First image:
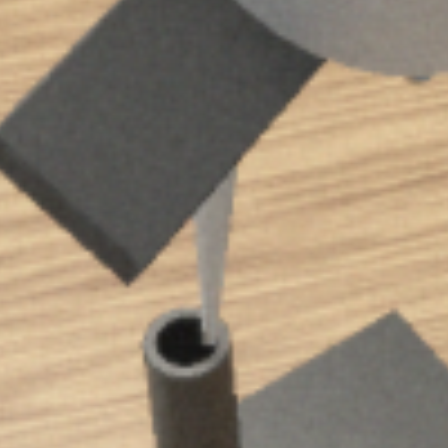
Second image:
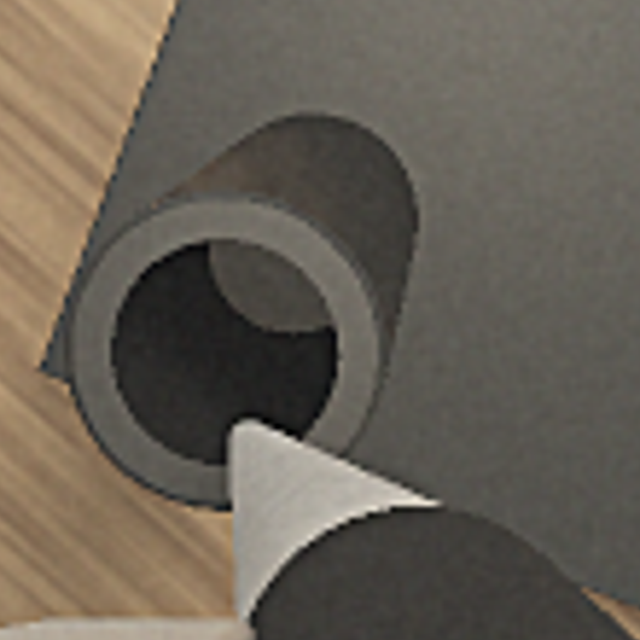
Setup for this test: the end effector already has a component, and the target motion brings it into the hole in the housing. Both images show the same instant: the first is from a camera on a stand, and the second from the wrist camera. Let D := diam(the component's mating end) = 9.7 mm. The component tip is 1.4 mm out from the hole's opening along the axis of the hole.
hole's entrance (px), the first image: (186, 341)
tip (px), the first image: (209, 341)
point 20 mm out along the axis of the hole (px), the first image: (178, 266)
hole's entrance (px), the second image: (225, 353)
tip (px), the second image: (250, 443)
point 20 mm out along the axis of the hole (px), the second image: (185, 413)
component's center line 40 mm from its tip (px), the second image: (352, 593)
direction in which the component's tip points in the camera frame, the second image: [-0.15, -0.18, 0.97]
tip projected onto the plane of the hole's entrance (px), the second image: (252, 438)
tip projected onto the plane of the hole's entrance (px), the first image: (210, 346)
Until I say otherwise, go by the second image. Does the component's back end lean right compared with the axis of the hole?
yes
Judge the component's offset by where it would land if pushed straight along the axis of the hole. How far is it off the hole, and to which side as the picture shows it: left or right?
1.2 mm to the right
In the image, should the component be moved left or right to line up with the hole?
Left
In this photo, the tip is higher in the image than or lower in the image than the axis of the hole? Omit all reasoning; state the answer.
lower
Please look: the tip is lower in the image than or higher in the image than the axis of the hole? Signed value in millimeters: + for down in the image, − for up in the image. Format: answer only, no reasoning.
3.9
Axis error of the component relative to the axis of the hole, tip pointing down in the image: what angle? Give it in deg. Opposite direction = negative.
1.1
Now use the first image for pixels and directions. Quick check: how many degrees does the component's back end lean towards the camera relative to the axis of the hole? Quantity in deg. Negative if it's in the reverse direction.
-7.5
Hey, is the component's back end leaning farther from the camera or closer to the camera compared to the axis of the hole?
farther
